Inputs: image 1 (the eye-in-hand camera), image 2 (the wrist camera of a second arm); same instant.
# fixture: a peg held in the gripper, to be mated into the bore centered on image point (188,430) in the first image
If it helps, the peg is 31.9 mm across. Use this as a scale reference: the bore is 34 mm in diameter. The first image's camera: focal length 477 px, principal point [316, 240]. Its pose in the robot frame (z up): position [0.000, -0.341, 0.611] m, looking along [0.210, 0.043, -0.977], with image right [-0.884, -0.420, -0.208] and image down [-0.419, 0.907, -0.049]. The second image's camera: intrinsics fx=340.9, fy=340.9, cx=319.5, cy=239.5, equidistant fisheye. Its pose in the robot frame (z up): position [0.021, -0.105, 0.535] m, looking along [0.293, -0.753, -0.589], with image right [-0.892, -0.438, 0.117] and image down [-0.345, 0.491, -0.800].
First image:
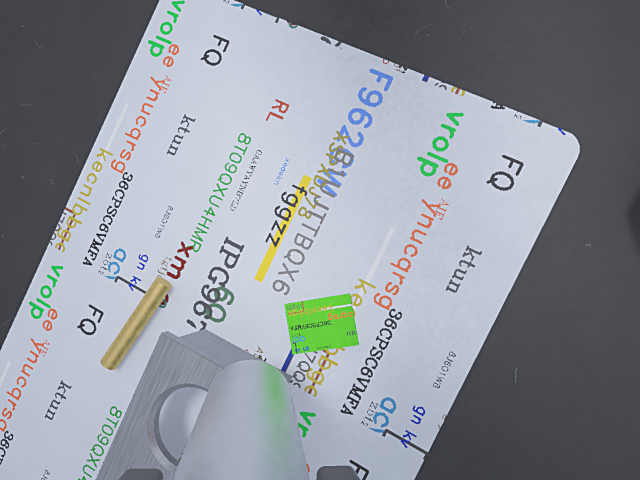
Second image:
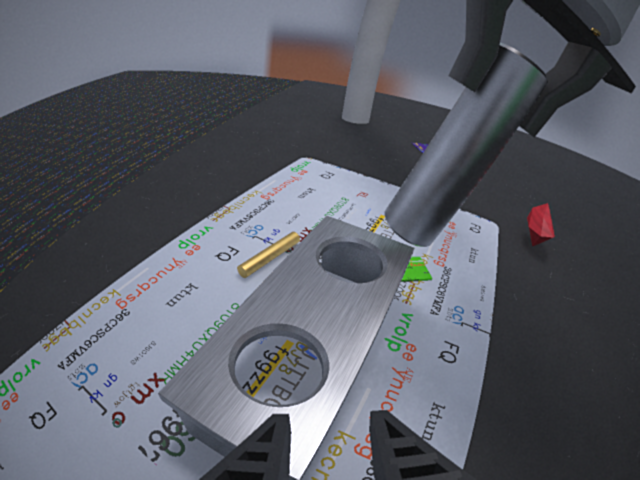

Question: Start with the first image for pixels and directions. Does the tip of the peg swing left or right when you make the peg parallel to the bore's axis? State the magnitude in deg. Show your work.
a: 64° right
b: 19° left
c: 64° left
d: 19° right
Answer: Tip at [249, 401]
50 mm back along its center line: [244, 456]
If it were straight, that would be at [186, 452]
The difference has a component of 54.4 px right
At about 3.42 px/mm, that's 54.4 / 3.42 = 15.9 mm
Its rear end leans asin(15.9 / 50) = 19° that way, so its tip points left
So: d
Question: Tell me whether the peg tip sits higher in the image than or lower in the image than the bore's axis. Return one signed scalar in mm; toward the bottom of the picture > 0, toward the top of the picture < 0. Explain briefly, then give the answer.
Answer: Tip at [249, 401], bore at [188, 430]
Gap along the axis ≈ 10.8 mm
Pushed straight in, it lands at [259, 393]
Its miss has a component of 41.7 px toward the top of the picture
Scale that way ≈ 2.51 px/mm
Offset = 41.7 / 2.51 = 16.6 mm
So: -16.6
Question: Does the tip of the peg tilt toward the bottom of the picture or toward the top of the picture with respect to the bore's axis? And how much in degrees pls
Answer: up, 1°
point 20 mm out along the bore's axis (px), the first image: [163, 448]
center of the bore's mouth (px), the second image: [352, 258]
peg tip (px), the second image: [406, 229]
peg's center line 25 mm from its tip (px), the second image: [432, 194]
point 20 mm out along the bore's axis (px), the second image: [359, 226]
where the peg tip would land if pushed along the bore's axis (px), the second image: [401, 244]
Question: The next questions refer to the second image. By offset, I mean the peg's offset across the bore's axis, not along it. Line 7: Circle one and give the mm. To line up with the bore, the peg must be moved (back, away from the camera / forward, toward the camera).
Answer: Forward, toward the camera, 24.5 mm
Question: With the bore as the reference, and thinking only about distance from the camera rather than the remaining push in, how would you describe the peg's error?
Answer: Further from the camera than the target
